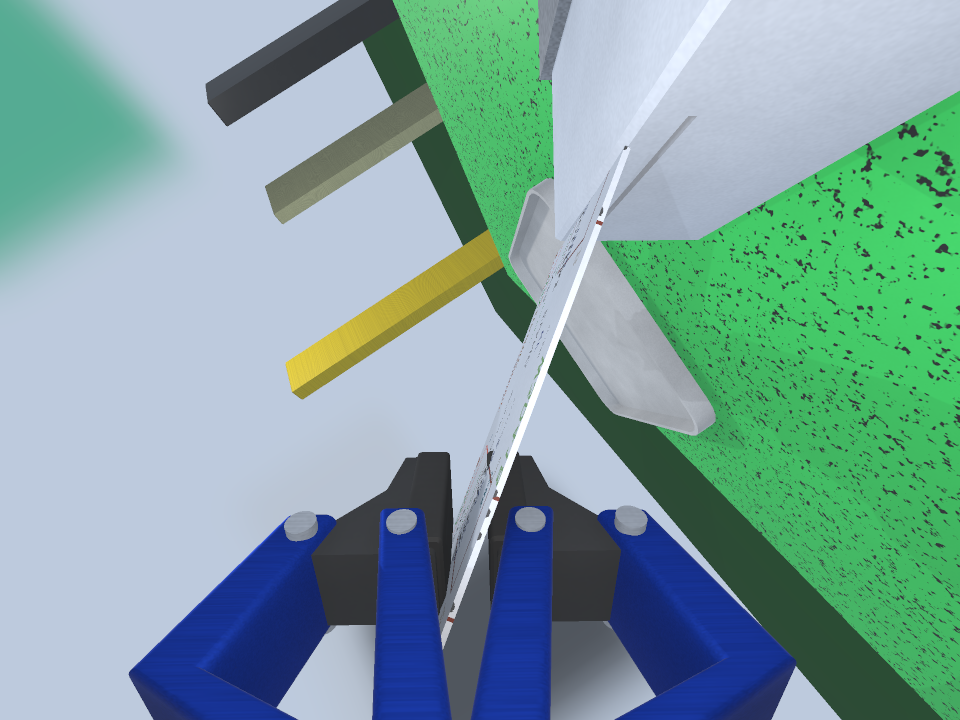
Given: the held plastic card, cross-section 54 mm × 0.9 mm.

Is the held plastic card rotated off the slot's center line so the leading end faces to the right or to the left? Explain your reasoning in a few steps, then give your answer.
Leading end at (582, 217)
50 mm back along its center line: (494, 451)
If it were straight, that would be at (588, 466)
The difference has a component of 89.0 px to the left
At about 5.06 px/mm, that's 89.0 / 5.06 = 17.6 mm
Its back end leans asin(17.6 / 50) = 21° that way, so its leading end points to the right
Final answer: right
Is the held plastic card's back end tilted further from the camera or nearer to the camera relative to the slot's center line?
nearer
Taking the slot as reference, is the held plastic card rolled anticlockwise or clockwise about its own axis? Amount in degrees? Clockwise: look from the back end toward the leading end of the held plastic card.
anticlockwise, 1 degree
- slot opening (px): (623, 194)
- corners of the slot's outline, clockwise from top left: (684, 120), (693, 120), (591, 234), (586, 234)
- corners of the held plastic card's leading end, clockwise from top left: (622, 149), (628, 151), (560, 254), (557, 253)
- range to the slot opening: 9.8 cm
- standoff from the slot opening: 4.3 mm
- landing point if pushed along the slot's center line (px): (581, 196)
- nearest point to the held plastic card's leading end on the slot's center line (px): (624, 215)
